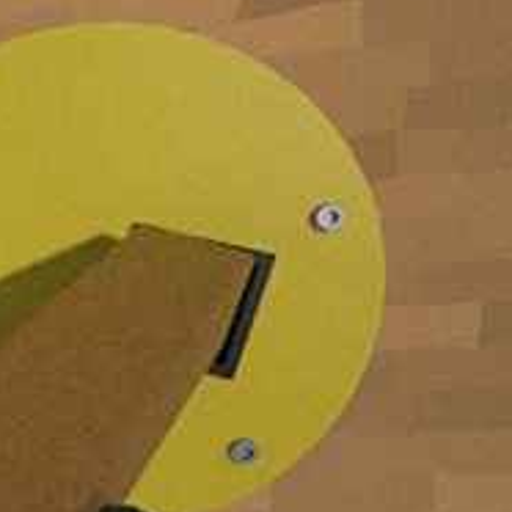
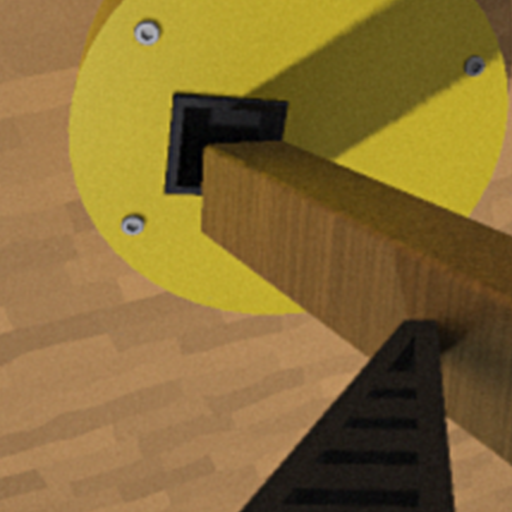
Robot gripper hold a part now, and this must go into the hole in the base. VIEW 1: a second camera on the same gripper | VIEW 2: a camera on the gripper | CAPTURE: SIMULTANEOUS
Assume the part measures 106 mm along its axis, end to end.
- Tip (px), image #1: (178, 286)
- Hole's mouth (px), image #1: (184, 301)
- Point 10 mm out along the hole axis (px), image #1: (193, 309)
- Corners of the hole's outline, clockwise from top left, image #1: (145, 237), (259, 264), (224, 366), (113, 336)
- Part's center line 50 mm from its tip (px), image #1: (88, 393)
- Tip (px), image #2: (245, 186)
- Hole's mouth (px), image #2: (226, 150)
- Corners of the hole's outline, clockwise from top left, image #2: (183, 106), (277, 112), (265, 190), (175, 186)
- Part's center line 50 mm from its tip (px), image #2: (376, 260)
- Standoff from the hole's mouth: 10.2 mm
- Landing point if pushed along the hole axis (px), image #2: (240, 164)
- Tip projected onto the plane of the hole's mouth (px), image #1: (170, 279)
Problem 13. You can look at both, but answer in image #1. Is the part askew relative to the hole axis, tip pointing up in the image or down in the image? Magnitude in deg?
Up, 12°
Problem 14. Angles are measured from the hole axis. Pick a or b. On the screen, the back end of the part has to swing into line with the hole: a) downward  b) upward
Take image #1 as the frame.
b
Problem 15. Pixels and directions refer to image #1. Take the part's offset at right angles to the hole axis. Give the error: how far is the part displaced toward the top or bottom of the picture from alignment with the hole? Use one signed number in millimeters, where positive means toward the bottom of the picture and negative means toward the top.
-4.2 mm
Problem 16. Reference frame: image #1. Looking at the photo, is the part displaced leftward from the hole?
Yes
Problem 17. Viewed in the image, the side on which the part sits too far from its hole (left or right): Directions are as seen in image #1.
Left
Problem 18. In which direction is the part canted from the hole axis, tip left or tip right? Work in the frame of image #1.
Right
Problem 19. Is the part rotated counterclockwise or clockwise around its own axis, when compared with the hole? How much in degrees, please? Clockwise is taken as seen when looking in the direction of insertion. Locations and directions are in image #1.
0°
